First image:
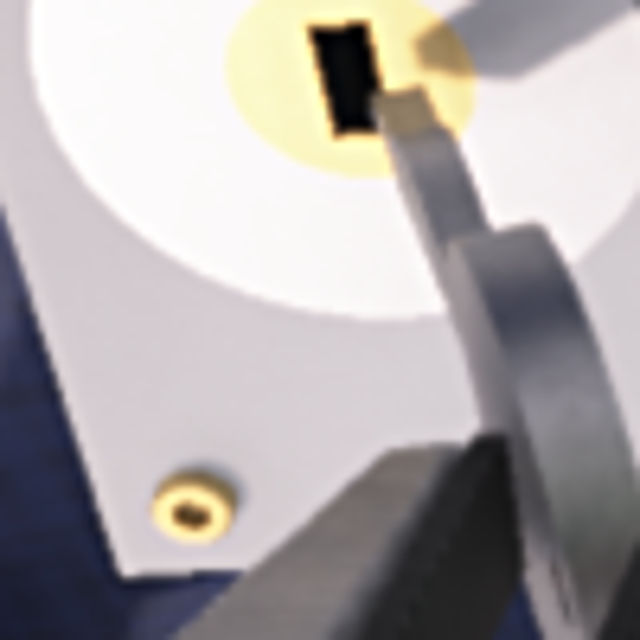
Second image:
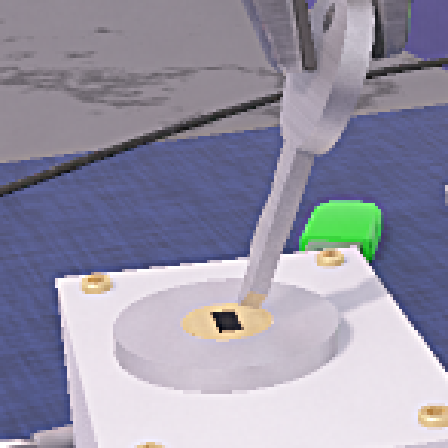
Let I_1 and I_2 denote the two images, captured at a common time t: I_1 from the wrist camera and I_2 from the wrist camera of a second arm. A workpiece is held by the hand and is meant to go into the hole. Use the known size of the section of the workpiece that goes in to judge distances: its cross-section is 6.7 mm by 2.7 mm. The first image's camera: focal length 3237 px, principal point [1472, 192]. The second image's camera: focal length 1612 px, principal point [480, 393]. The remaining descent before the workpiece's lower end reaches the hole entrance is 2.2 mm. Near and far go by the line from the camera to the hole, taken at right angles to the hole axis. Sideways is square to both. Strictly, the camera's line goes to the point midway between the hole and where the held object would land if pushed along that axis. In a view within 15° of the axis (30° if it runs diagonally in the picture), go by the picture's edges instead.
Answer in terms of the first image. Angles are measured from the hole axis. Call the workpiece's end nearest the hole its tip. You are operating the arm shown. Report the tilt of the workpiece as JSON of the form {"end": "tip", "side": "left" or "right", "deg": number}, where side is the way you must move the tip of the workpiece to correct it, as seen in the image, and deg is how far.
{"end": "tip", "side": "right", "deg": 18.5}
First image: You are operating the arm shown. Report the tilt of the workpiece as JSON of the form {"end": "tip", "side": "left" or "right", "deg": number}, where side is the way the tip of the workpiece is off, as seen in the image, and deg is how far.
{"end": "tip", "side": "left", "deg": 18.5}
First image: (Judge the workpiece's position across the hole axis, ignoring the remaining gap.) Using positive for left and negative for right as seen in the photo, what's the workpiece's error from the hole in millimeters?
-3 mm
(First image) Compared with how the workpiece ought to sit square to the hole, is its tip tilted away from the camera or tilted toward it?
Away from the camera
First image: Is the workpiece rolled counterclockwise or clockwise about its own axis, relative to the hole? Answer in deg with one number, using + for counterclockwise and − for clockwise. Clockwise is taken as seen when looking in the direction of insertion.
0.0
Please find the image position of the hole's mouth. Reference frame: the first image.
[350, 79]
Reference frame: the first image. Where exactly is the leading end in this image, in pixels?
[401, 105]
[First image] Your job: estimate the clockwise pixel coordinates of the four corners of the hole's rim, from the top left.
[303, 22], [370, 19], [396, 136], [332, 139]
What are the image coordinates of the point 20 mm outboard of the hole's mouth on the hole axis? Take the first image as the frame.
[272, 319]
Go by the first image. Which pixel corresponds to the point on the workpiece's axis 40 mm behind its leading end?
[596, 557]
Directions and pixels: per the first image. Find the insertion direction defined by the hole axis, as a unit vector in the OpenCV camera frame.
[-0.09, -0.59, 0.80]
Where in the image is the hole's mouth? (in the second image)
[227, 321]
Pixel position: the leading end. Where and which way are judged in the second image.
[247, 304]
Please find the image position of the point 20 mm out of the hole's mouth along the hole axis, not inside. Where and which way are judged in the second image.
[218, 184]
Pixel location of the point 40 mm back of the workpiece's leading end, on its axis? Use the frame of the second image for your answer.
[339, 29]
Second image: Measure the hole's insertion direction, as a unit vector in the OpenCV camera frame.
[-0.01, 0.90, 0.44]
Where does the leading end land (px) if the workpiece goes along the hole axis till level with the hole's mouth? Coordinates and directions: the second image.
[247, 319]
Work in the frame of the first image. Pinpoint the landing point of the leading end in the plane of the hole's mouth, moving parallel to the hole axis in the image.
[408, 80]
